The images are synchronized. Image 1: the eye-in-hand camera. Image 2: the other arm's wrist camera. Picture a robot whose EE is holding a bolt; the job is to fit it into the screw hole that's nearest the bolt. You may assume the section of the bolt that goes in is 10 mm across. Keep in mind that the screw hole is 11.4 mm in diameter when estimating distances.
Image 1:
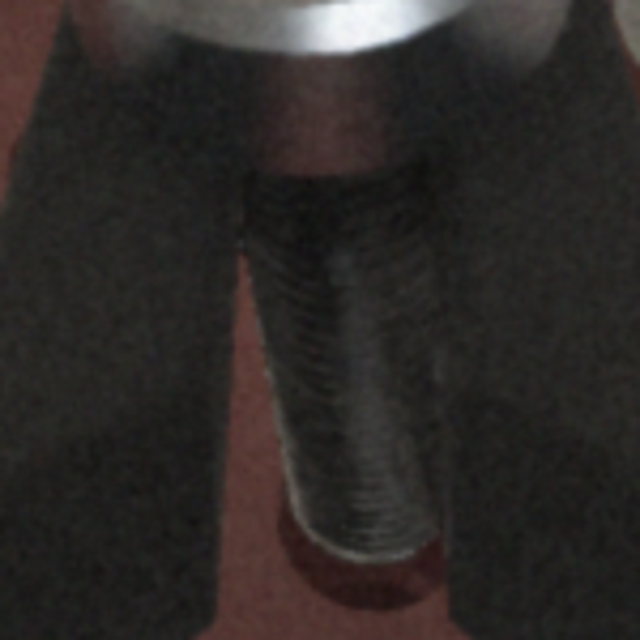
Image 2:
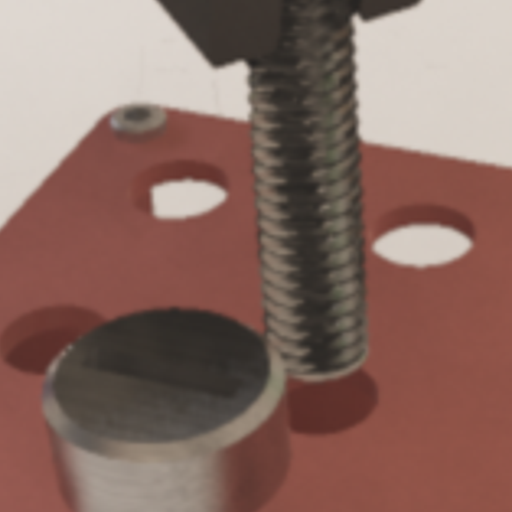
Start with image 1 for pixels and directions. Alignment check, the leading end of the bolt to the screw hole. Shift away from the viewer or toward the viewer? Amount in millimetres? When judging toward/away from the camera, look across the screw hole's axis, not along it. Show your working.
Image 1: bottom at (374, 476), screw hole at (376, 509)
Image 2: bottom at (317, 356), screw hole at (319, 396)
Let g be the gap along the axis, d the offset away from image 1's camera, and s the offset to the right in image 1
s ≈ -0.2 mm
In image 1 it looks 1.7 mm out along the axis: 0.41 g + 0.91 d = 1.7
In image 2 it looks 3.8 mm out along the axis: 0.77 g - 0.58 d - 0.26 s = 3.8
Solving: g = 4.7 mm, d = -0.2 mm
So: away, 0.2 mm
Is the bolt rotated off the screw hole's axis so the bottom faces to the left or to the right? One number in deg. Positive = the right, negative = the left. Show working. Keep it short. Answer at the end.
Bottom at (374, 476)
30 mm back along its center line: (349, 223)
If it were straight, that would be at (385, 176)
The difference has a component of 33.4 px to the left
At about 22.06 px/mm, that's 33.4 / 22.06 = 1.5 mm
Its top leans asin(1.5 / 30) = 3° that way, so its bottom points to the right
So: 3
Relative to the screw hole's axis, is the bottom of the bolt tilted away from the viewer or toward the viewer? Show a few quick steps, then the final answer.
If it were straight, the bolt would be seen about 25° from end-on
It's seen about 21° from end-on
Its top leans 25 - 21 = 4° toward the viewer, so its bottom points away from the viewer
So: away
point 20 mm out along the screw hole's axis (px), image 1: (382, 332)
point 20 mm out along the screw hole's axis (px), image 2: (307, 224)
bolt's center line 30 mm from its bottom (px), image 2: (301, 66)
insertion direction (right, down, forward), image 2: [0.03, 0.79, 0.61]
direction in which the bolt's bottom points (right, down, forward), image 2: [0.02, 0.84, 0.53]
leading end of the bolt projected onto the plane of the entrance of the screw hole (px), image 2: (320, 394)
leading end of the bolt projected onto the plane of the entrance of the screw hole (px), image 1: (372, 513)
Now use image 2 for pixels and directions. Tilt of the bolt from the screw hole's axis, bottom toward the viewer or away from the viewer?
toward
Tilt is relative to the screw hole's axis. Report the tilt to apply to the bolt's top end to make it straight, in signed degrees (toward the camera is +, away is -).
+5°
